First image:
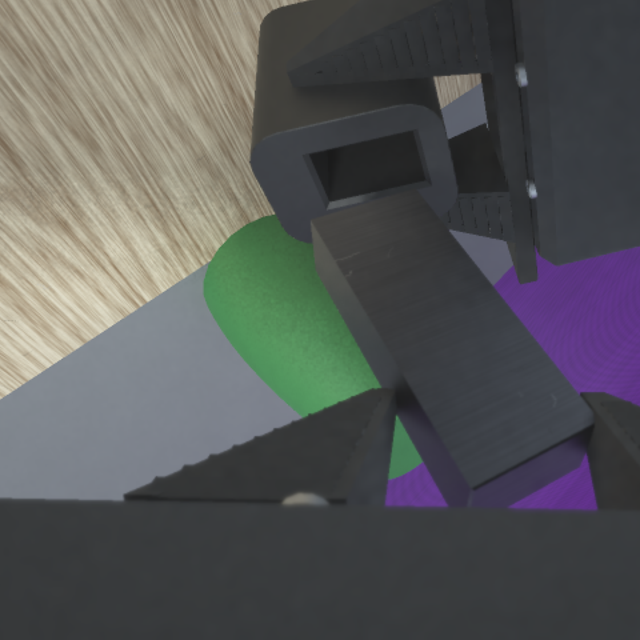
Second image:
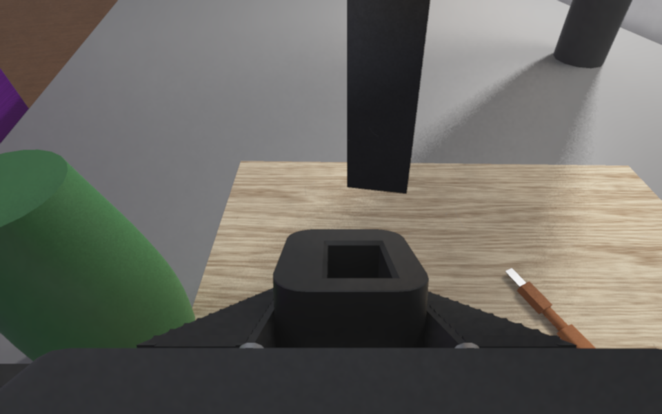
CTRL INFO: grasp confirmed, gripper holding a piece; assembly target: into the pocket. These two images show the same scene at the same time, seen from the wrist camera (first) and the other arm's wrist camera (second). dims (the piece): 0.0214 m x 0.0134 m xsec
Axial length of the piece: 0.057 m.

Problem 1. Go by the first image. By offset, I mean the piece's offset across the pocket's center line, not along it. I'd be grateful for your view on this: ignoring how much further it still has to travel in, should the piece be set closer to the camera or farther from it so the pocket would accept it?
farther

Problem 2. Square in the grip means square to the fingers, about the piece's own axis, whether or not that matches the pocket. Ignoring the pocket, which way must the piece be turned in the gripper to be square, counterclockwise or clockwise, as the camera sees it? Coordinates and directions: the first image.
It must be turned counterclockwise in the gripper.

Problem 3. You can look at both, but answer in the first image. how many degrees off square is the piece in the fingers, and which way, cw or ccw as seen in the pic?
5° cw

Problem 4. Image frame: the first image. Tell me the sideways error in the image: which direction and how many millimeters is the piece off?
Left, 2.3 mm

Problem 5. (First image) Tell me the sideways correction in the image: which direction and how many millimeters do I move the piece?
Right, 2.3 mm

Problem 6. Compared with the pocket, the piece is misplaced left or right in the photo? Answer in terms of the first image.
Left

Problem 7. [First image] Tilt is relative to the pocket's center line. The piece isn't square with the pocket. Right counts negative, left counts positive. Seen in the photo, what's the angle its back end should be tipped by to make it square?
21°

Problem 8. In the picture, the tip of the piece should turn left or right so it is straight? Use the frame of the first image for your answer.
right

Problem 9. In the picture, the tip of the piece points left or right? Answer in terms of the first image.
left

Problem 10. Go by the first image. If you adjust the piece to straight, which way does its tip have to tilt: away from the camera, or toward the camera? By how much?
Toward the camera, 2 degrees

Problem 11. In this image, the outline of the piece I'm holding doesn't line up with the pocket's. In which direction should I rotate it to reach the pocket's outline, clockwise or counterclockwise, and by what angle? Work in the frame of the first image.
Counterclockwise, 15°.

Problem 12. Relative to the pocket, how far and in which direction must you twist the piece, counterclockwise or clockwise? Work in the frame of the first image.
Twist it 15° counterclockwise.

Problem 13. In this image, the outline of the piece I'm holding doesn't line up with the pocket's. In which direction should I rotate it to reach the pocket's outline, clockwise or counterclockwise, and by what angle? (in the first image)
Counterclockwise, 15°.
